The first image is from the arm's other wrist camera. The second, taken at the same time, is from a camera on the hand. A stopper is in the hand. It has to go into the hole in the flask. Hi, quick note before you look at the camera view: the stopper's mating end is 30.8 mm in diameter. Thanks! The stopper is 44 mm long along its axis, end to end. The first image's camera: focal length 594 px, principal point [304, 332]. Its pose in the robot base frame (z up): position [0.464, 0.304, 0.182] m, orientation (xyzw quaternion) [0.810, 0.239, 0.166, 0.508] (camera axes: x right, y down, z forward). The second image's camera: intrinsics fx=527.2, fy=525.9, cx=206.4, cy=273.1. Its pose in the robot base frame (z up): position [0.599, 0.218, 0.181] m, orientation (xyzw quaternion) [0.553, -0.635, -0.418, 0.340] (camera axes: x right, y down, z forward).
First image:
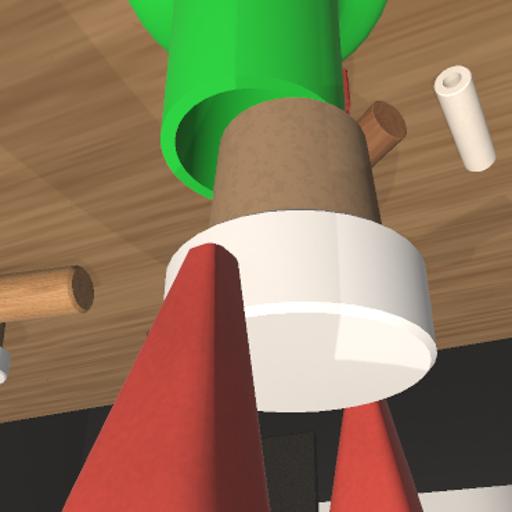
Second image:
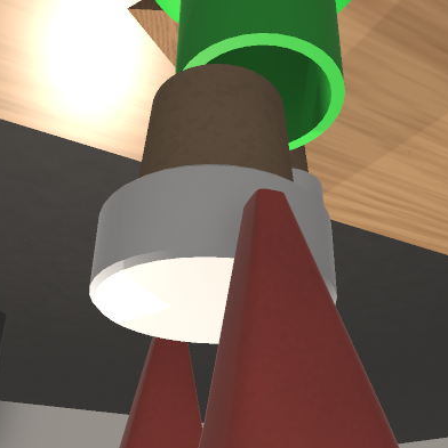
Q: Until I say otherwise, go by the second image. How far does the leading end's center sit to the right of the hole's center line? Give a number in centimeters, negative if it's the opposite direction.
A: -0.87
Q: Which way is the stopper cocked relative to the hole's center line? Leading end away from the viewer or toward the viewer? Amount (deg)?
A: 0 degrees
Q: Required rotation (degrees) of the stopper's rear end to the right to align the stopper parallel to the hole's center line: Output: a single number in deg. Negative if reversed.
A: 0
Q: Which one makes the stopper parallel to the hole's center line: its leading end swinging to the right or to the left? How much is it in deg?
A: 0 degrees
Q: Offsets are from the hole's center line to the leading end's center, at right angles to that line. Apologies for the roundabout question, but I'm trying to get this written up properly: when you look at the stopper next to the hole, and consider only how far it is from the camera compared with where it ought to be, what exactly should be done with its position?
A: Move it farther from the camera
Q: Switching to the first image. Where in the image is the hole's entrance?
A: [255, 151]
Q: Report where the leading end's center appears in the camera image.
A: [293, 155]
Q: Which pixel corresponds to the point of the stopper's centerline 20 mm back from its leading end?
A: [295, 244]
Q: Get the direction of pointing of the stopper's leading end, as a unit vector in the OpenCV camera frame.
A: [-0.03, -0.90, 0.43]
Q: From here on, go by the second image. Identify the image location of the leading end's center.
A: [217, 114]
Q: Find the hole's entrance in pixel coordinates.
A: [258, 103]
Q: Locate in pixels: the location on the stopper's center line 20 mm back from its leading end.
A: [215, 194]
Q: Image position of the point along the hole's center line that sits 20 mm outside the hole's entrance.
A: [259, 178]
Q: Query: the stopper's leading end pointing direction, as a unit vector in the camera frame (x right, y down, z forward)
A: [0.03, -0.91, 0.42]
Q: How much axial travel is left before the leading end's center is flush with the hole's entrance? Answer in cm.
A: 0.56 cm
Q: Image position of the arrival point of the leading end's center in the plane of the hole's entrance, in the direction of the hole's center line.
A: [218, 94]
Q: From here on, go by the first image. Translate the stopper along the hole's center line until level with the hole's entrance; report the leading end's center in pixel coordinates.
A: [293, 132]
